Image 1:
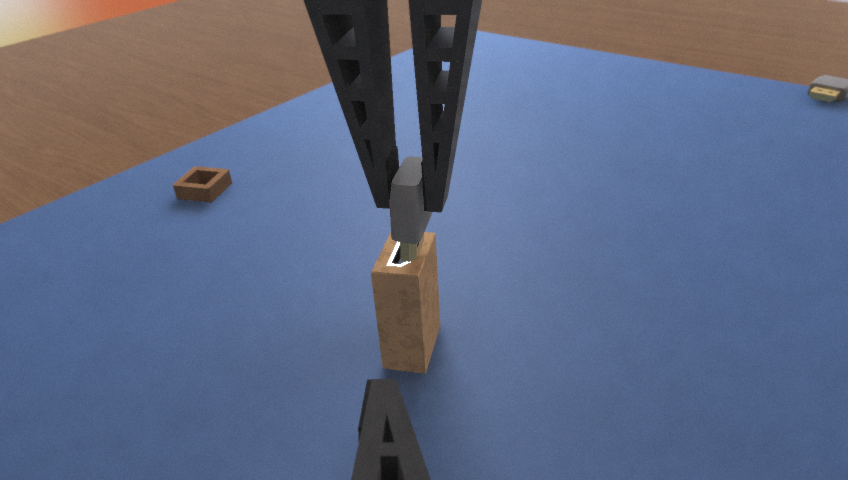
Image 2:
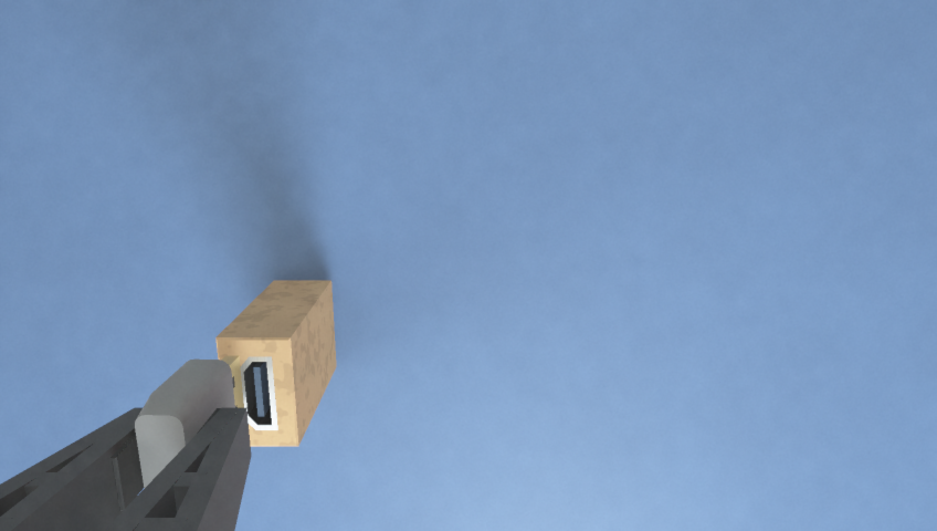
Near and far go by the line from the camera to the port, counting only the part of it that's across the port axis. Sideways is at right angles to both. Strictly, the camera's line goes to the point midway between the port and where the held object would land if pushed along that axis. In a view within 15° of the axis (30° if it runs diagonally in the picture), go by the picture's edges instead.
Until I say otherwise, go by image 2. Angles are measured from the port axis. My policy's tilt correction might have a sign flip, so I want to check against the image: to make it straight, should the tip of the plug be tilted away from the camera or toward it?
The tip should be tilted away from the camera.
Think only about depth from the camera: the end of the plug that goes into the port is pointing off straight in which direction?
Toward the camera
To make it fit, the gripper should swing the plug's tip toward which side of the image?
Left
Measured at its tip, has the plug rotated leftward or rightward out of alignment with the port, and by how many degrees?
Rightward, 2°
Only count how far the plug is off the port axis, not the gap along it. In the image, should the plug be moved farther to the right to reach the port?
Yes
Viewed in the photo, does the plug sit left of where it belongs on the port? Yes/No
Yes
